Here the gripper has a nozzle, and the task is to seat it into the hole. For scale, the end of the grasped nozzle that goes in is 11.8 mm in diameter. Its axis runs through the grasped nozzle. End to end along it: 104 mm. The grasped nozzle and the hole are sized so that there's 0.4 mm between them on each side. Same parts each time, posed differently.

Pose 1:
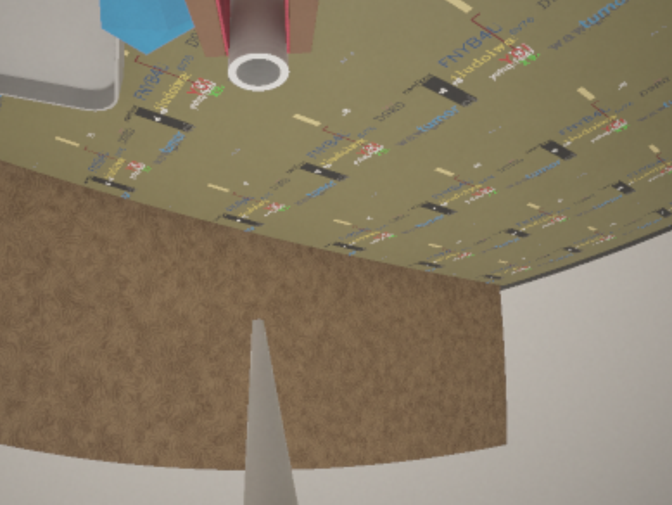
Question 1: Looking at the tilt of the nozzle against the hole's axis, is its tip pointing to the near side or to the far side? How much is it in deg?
far side, 5°

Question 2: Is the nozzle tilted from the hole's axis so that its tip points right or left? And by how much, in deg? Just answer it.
left, 4°

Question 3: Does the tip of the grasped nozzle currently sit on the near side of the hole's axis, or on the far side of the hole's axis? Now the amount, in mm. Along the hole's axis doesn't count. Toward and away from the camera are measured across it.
near side, 3.5 mm

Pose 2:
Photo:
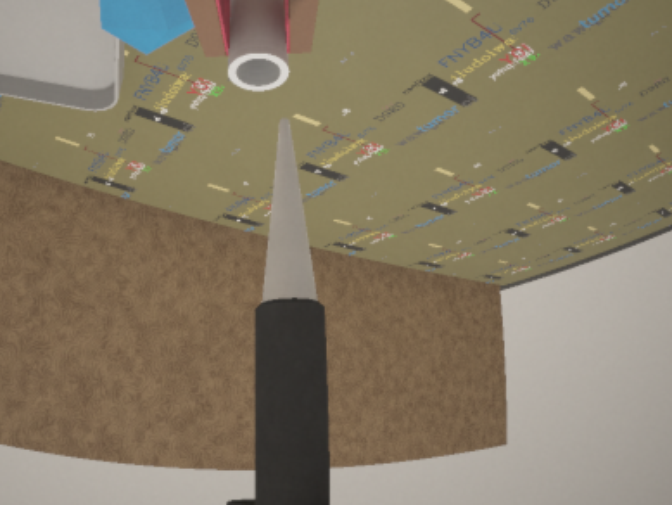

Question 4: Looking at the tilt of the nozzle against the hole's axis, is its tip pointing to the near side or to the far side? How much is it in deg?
0°

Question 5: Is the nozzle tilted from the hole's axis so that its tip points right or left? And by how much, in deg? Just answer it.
0°

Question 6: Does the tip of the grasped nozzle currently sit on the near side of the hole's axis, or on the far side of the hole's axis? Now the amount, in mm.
near side, 5.5 mm
